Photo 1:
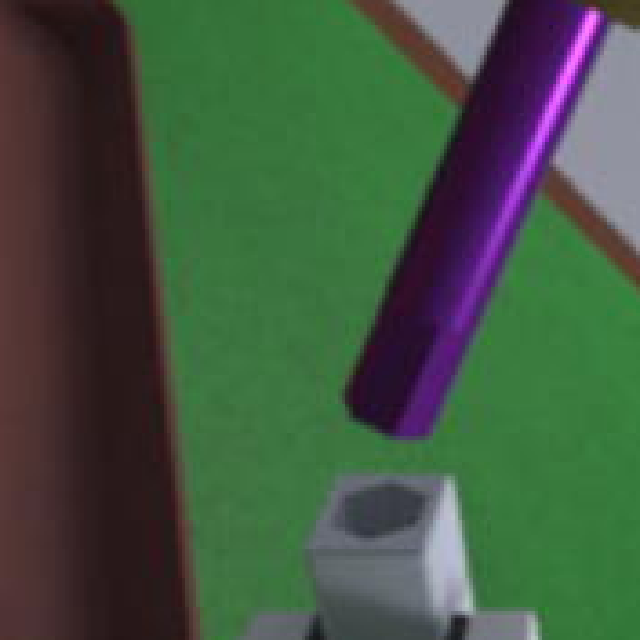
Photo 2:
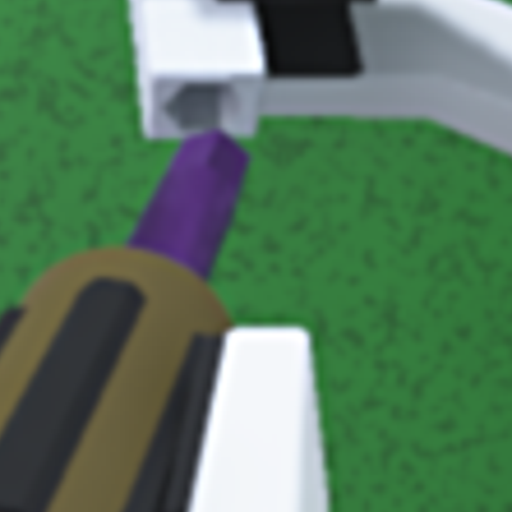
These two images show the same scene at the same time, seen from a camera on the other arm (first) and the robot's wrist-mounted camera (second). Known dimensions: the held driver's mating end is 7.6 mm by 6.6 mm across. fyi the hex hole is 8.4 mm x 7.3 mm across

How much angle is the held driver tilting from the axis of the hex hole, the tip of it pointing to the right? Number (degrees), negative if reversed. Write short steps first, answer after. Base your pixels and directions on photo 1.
Tip at [383, 422]
30 mm back along its center line: [535, 69]
If it were straight, that would be at [311, 45]
The difference has a component of 222.9 px to the right
At about 14.4 px/mm, that's 222.9 / 14.4 = 15.5 mm
Its rear end leans asin(15.5 / 30) = 31° that way, so its tip points to the left
So: -31
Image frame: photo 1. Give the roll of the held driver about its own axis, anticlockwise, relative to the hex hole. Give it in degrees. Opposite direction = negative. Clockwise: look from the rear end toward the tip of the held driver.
22
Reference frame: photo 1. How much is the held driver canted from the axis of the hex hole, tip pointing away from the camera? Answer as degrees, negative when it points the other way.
-9
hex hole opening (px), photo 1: [379, 510]
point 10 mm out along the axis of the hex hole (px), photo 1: [359, 407]
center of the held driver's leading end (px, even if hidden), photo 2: [214, 162]
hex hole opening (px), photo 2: [204, 106]
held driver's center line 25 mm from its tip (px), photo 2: [162, 273]
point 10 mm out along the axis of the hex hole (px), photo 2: [215, 184]
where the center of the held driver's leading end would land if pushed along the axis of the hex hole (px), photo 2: [205, 95]
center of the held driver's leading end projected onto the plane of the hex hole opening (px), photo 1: [400, 509]
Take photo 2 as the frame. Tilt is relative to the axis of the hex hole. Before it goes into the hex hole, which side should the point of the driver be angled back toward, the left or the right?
It should be angled back toward the left.
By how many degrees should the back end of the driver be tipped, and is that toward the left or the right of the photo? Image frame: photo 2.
13°, toward the right.
